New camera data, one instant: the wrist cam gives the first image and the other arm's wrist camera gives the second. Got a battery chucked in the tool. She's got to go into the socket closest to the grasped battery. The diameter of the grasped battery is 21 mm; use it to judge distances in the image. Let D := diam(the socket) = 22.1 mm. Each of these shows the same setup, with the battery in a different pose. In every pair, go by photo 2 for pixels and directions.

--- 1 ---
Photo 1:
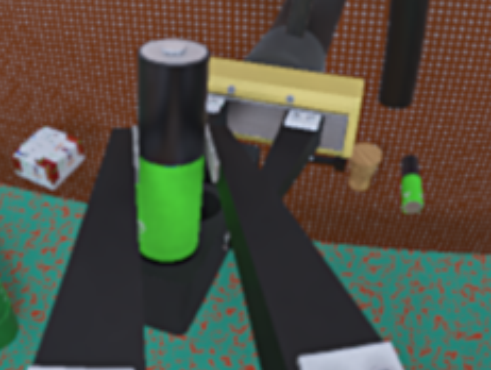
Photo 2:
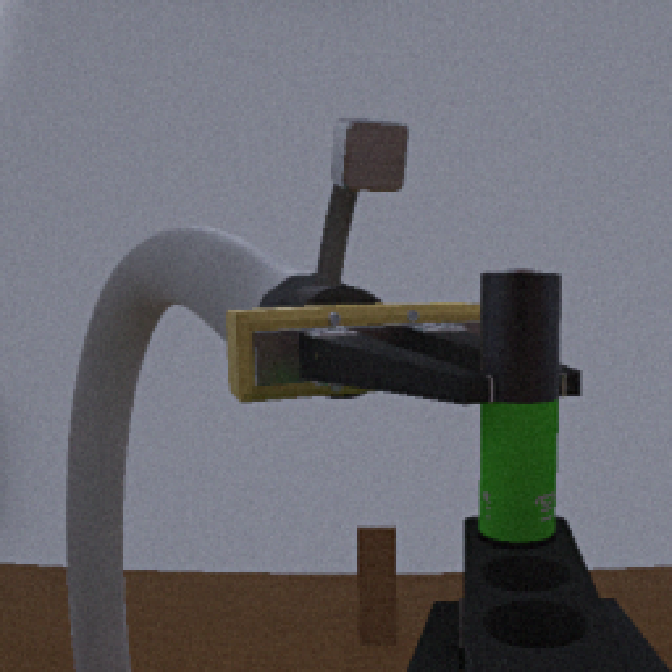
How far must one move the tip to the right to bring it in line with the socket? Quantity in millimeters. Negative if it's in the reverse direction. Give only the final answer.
0.0
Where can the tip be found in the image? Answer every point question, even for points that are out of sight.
[517, 529]

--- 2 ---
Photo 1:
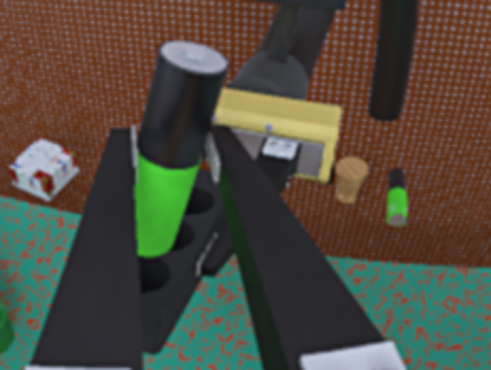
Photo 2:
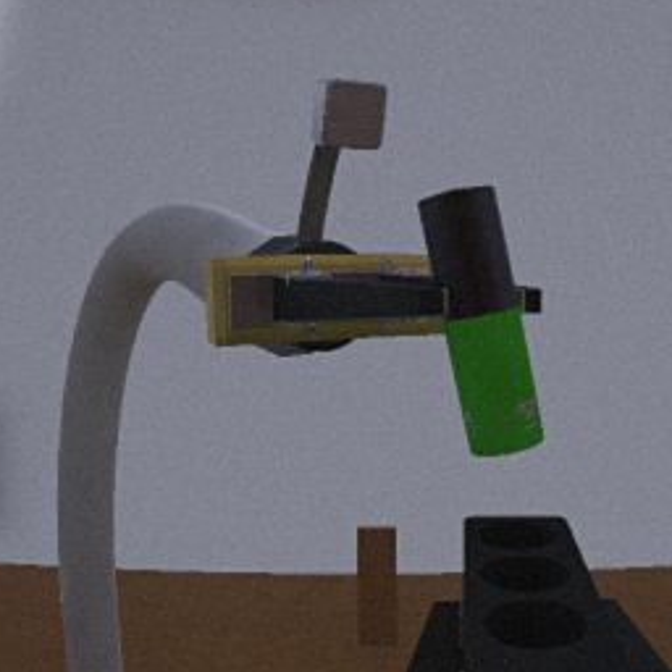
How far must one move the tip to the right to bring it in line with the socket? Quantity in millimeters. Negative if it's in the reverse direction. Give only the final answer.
3.2
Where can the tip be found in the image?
[507, 445]
